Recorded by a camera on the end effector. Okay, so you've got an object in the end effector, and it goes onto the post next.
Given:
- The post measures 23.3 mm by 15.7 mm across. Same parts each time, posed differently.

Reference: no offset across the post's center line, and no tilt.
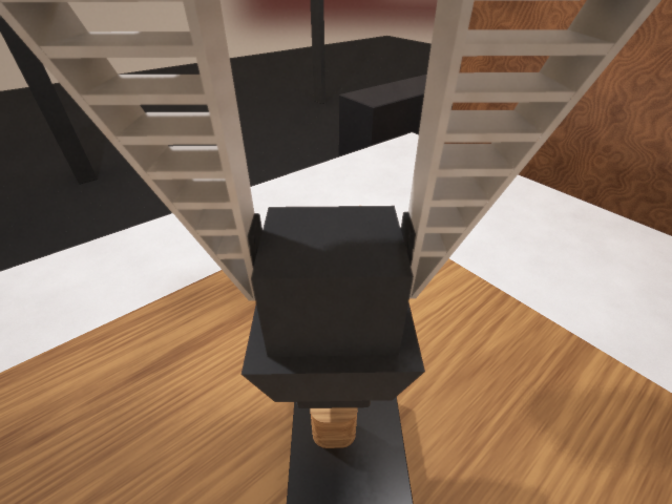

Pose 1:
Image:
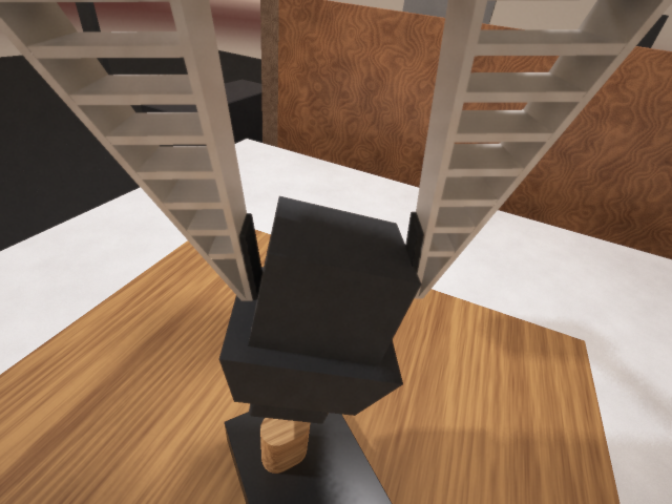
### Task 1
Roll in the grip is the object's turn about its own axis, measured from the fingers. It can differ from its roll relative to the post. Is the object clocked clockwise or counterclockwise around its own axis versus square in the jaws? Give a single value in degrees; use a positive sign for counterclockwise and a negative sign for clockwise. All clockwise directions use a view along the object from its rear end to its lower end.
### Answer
2.4
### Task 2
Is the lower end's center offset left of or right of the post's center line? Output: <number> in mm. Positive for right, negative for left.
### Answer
1
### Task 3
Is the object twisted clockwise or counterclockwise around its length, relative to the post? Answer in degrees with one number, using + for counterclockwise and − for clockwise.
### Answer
-26.3
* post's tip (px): (285,424)
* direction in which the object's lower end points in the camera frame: [-0.28, 0.81, 0.52]

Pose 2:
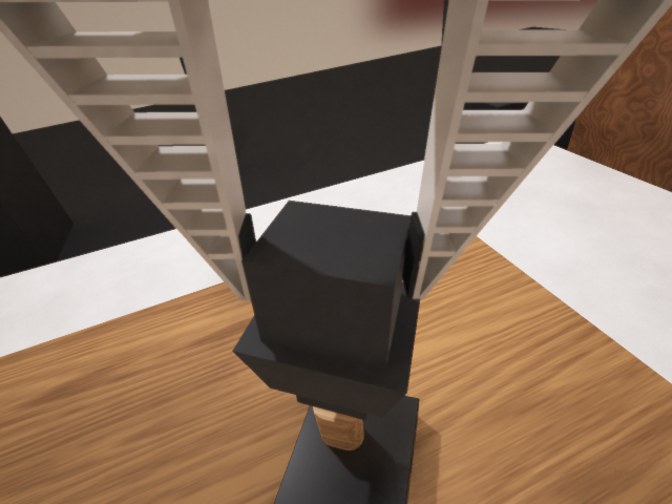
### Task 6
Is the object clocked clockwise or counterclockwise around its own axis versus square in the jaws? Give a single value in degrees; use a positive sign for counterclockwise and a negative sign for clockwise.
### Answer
-16.9
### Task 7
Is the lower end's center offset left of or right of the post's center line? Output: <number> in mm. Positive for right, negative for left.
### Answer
3
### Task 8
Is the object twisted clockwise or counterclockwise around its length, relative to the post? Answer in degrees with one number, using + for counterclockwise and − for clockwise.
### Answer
0.8
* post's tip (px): (336,405)
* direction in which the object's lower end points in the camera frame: [0.02, 0.79, 0.61]

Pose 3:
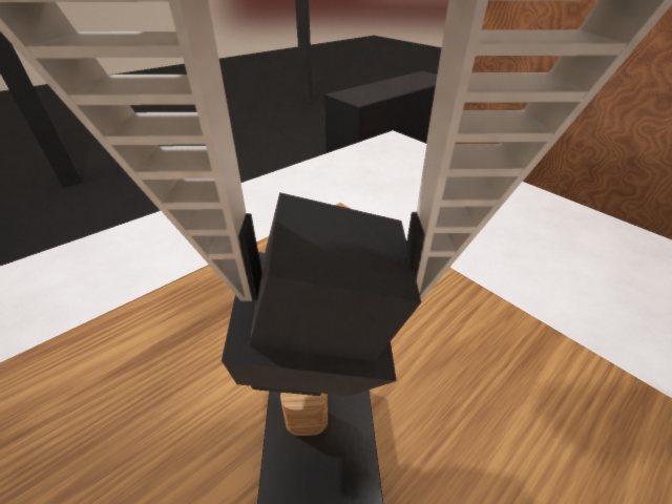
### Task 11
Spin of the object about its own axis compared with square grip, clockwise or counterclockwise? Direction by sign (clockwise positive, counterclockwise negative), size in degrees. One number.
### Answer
-0.8
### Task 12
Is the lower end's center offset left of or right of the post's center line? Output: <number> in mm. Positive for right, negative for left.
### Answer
-5
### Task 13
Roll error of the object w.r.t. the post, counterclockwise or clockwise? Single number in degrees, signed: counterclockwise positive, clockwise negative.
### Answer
-0.1
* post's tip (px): (303,394)
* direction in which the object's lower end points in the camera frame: [-0.30, 0.67, 0.67]

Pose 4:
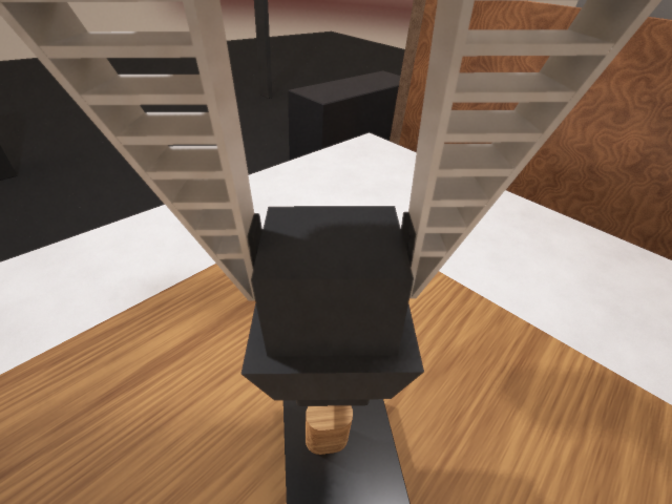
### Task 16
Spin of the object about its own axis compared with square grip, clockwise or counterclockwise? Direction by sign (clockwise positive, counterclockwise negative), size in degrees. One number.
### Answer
0.0
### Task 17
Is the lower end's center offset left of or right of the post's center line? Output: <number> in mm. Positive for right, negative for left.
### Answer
0
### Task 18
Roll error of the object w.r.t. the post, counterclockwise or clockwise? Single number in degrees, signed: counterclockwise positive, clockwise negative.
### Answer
-7.4
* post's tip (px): (329,413)
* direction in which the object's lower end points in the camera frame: [0.00, 0.76, 0.65]

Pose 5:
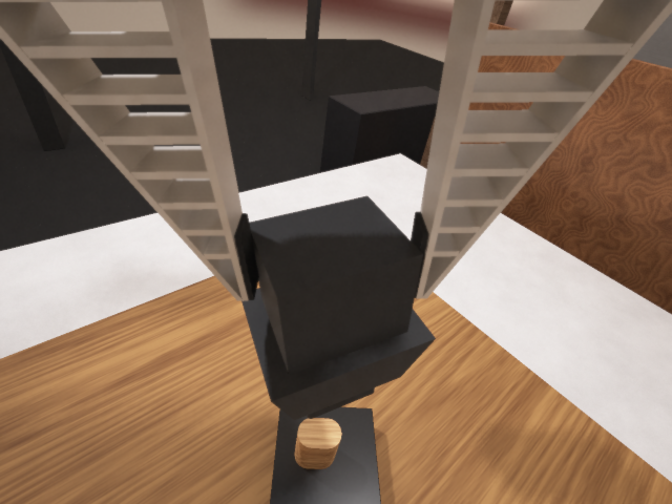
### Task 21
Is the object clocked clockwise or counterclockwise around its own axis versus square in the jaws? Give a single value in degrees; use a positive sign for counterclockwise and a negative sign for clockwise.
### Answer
21.9
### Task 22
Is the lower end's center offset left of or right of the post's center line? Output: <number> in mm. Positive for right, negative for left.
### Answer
0
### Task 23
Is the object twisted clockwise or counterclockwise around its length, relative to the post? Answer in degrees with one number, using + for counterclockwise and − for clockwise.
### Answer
21.9
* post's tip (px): (319,432)
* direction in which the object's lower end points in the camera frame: [0.00, 0.77, 0.64]

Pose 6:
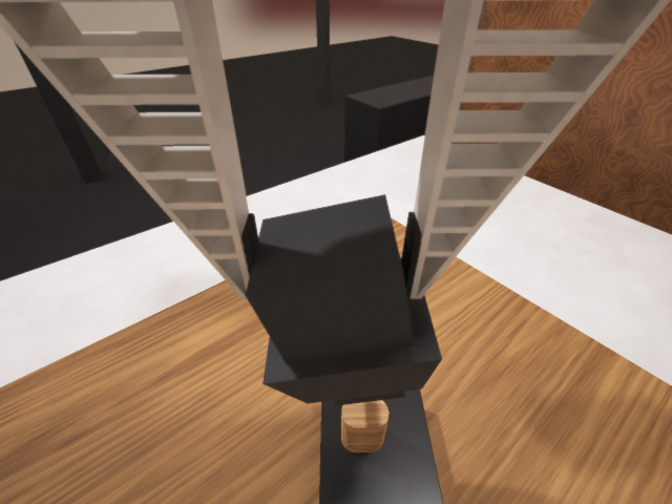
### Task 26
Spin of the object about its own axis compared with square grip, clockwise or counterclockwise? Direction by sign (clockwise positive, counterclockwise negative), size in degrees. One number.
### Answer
-0.2
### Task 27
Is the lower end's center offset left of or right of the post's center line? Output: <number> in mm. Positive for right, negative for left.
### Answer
-1
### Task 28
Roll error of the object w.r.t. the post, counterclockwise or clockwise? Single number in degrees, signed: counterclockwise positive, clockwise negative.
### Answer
0.5
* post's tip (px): (365,411)
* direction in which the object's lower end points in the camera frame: [0.22, 0.73, 0.65]
